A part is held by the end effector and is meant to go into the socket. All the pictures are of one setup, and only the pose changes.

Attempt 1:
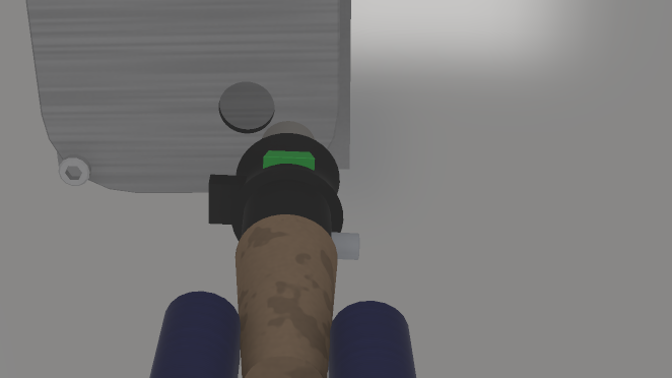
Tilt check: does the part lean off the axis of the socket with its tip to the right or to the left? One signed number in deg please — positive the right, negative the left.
-1
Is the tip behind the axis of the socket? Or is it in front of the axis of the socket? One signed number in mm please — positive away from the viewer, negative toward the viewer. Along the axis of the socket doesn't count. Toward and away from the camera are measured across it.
1.7
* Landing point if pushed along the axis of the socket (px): [289, 121]
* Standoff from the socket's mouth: 10.6 mm

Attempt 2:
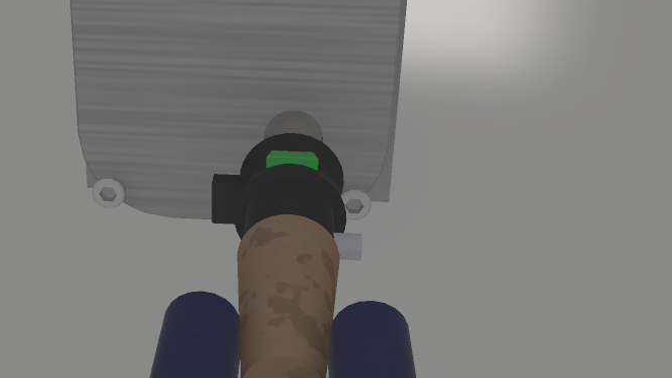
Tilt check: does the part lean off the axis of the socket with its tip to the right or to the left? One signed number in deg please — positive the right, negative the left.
0
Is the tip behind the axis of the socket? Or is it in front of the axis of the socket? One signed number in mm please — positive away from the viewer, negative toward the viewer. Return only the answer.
0.0
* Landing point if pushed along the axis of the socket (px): [293, 137]
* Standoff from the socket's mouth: 3.4 mm
